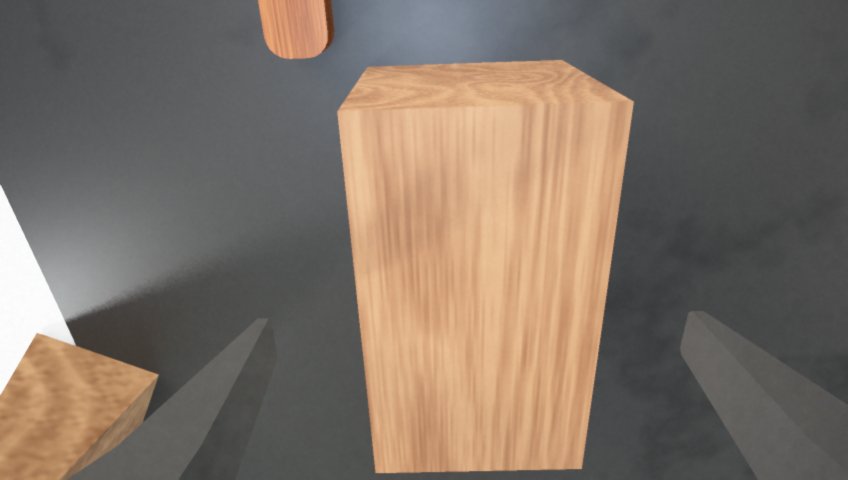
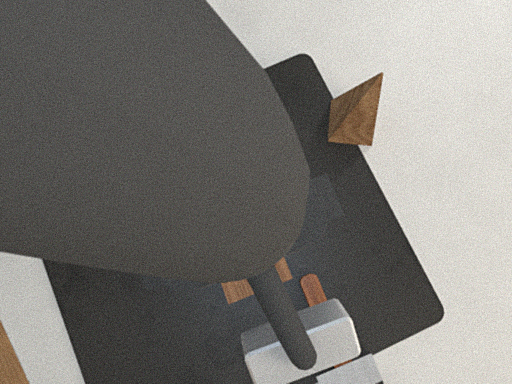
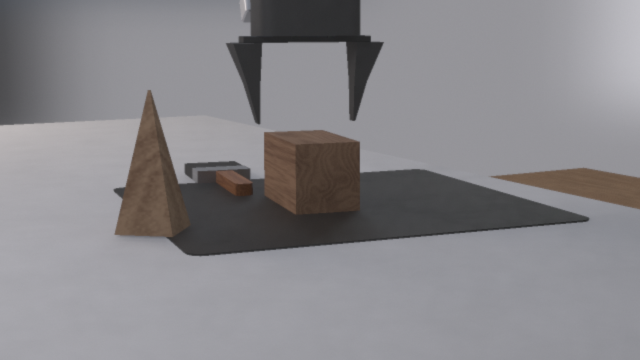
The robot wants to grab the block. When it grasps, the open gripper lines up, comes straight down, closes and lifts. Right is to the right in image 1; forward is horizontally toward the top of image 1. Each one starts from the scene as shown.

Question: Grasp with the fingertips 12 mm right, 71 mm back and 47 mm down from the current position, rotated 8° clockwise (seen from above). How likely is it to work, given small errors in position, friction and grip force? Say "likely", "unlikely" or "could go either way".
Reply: unlikely

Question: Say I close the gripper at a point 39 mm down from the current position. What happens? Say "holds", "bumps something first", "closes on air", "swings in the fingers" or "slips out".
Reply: holds

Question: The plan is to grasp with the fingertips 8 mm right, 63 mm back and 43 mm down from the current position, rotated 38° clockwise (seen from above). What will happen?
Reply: A finger hits the block on the way in.

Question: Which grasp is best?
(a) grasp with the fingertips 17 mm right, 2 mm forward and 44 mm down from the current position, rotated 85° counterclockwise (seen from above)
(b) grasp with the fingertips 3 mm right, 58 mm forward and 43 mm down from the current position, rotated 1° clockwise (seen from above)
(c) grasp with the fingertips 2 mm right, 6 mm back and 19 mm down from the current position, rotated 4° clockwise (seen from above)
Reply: (c)

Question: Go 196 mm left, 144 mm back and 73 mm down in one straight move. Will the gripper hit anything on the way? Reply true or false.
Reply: true

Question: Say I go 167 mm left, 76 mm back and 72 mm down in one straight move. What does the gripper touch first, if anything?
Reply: The block
